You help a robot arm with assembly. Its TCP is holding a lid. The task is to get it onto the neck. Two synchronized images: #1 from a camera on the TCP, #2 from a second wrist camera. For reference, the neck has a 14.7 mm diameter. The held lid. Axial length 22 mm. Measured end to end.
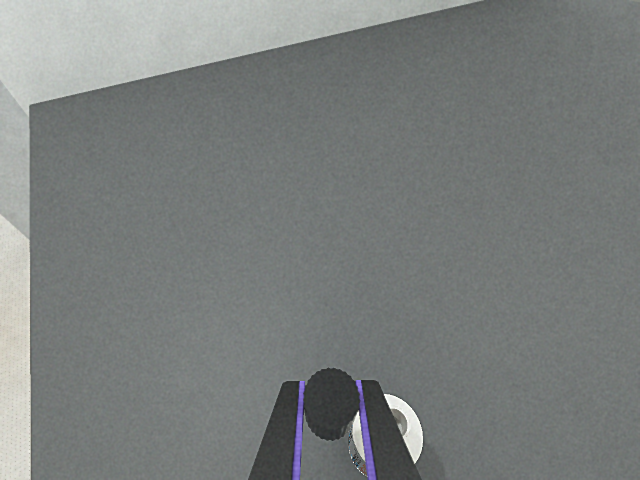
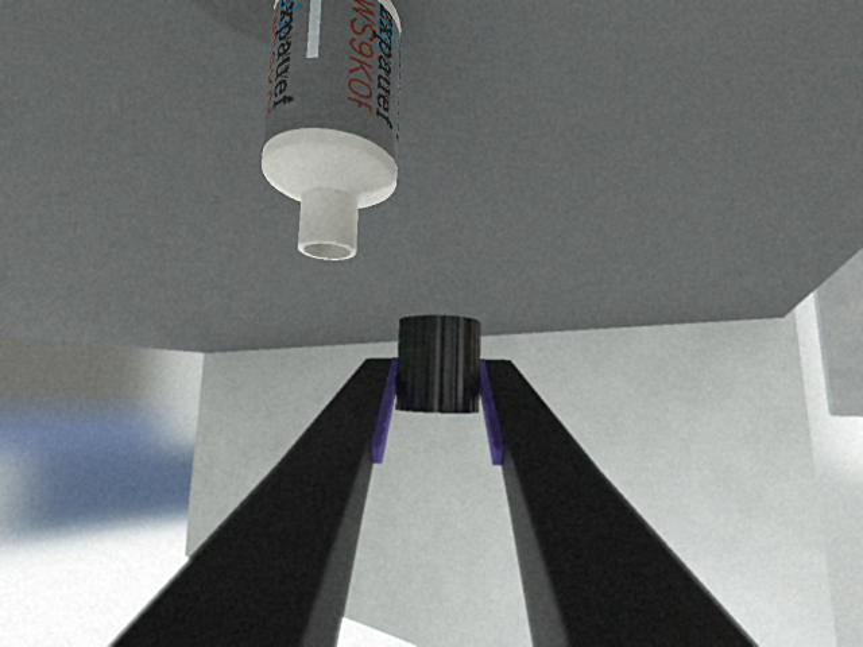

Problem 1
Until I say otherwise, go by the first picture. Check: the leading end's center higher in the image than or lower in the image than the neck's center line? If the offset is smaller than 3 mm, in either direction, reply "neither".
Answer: neither

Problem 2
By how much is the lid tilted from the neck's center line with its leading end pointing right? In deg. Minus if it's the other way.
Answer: -1
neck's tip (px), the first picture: (394, 423)
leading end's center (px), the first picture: (329, 411)
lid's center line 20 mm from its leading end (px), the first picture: (331, 398)
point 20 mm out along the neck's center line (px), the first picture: (402, 412)
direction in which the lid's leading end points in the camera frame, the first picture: [0.00, 0.65, 0.76]
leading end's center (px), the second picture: (439, 321)
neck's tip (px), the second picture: (327, 251)
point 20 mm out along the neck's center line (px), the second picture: (323, 327)
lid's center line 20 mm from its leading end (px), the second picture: (437, 401)
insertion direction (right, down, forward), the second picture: [0.01, -0.99, 0.16]
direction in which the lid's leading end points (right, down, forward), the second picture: [0.03, -0.99, 0.15]
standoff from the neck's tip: 17.9 mm
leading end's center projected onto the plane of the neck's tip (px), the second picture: (440, 253)
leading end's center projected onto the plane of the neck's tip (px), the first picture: (329, 420)

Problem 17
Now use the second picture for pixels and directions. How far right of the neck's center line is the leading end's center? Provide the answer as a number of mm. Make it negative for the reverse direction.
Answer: +29.2

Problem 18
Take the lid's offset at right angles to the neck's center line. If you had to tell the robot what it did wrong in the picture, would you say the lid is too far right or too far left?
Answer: I'd say it's too far right.

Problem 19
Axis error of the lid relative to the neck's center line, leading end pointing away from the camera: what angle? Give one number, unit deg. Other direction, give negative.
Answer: -1
